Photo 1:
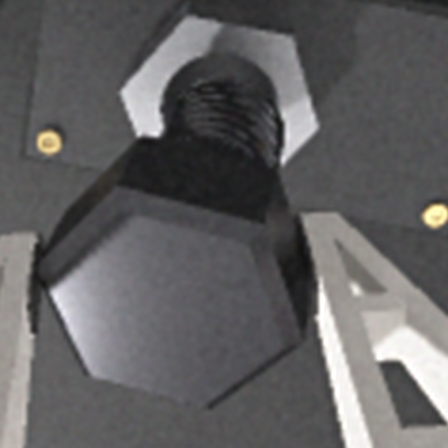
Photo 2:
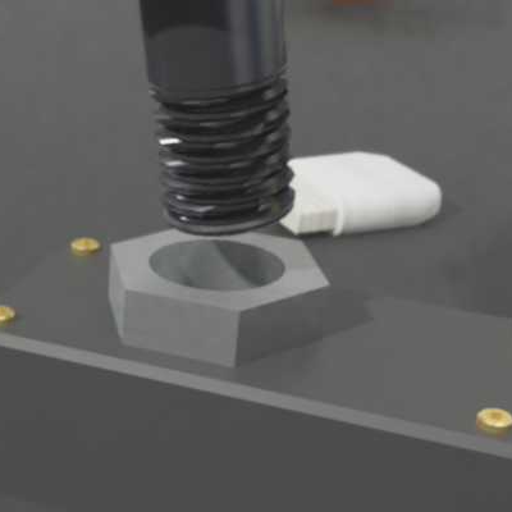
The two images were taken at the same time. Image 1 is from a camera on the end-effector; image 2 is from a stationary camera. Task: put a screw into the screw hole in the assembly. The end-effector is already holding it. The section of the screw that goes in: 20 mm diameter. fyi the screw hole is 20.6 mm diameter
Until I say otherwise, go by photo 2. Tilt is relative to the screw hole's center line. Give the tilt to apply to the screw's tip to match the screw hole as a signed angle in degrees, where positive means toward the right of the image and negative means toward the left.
-9°
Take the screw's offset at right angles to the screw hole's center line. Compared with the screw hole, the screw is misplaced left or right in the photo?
Right
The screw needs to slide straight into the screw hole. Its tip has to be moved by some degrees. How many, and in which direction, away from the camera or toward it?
2 degrees, toward the camera.
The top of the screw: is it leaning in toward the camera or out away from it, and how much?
In toward the camera, 2 degrees
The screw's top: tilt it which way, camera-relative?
Away from the camera.
